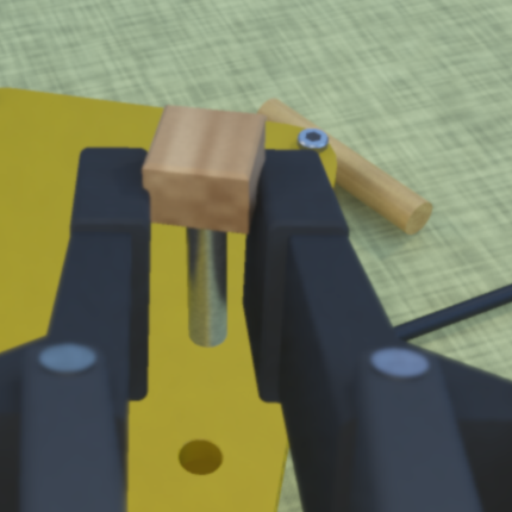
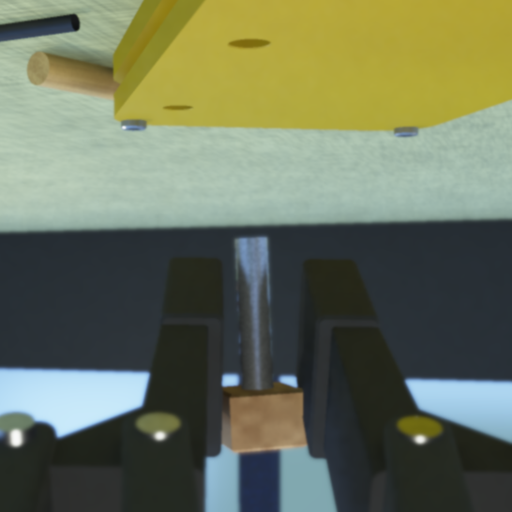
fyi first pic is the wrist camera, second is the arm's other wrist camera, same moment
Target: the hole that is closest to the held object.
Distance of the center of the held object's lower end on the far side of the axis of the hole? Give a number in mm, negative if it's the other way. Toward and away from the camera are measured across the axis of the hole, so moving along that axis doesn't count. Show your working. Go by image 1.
Image 1: tip at (207, 333), hole at (200, 456)
Image 2: tip at (251, 238), hole at (249, 44)
Let g be the gap along the axis, d the offset away from image 1's camera, and s the offset to the right in image 1
s ≈ 0.3 mm
In image 1 it looks 16.3 mm out along the axis: 0.61 g + 0.79 d = 16.3
In image 2 it looks 29.5 mm out along the axis: 0.97 g + 0.23 d - 0.02 s = 29.5
Solving: g = 31.2 mm, d = -3.5 mm
=> -3.5
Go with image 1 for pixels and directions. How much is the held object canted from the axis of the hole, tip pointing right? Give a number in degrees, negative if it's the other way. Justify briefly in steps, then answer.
Tip at (207, 333)
30 mm back along its center line: (205, 158)
If it were straight, that would be at (215, 158)
The difference has a component of 9.7 px left
At about 8.51 px/mm, that's 9.7 / 8.51 = 1.1 mm
Its tail end leans asin(1.1 / 30) = 2° that way, so its tip points right
=> 2
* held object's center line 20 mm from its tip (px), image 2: (256, 363)
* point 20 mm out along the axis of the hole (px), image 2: (250, 170)
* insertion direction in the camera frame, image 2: [-0.01, -1.00, -0.06]
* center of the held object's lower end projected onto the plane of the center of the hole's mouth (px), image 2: (249, 39)
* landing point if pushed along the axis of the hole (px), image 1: (201, 473)
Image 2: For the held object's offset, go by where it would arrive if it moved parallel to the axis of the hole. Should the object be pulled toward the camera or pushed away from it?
pushed
